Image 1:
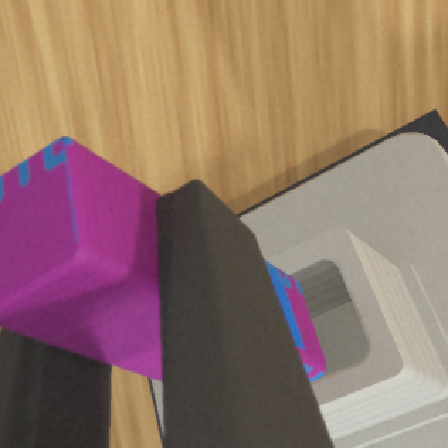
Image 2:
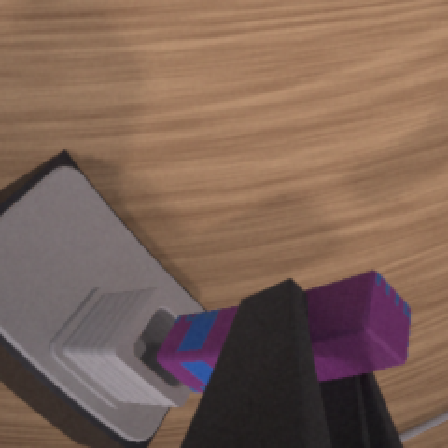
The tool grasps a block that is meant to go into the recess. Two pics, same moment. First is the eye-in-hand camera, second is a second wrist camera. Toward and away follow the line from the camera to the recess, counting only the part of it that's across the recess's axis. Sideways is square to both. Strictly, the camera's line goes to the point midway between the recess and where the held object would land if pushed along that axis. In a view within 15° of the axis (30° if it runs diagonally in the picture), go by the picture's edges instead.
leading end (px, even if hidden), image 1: [268, 342]
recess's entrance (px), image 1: [303, 323]
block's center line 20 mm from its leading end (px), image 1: [188, 304]
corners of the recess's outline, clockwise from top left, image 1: [243, 295], [331, 253], [372, 355], [274, 395]
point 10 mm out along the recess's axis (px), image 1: [272, 308]
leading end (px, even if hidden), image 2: [186, 354]
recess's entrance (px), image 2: [169, 347]
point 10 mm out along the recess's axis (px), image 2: [198, 345]
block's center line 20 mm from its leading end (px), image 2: [258, 345]
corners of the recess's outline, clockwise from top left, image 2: [161, 304], [203, 342], [177, 390], [131, 351]
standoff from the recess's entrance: 10.4 mm
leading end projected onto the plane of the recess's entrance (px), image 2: [156, 355]
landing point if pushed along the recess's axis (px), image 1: [301, 355]
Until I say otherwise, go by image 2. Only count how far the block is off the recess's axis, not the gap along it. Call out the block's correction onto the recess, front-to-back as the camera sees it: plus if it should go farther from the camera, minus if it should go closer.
+4.3 mm
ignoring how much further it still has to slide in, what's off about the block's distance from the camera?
it's too close
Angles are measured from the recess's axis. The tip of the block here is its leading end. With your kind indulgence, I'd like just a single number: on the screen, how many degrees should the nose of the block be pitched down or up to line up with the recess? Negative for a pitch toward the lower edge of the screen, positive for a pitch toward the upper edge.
+2.1°
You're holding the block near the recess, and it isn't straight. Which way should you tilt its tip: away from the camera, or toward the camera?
away
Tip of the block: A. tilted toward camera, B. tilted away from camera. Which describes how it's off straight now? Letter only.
A
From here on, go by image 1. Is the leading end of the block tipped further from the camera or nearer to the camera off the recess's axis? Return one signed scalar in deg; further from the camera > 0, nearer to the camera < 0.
-1.9
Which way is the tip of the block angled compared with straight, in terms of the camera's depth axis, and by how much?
Toward the camera, 1.9°
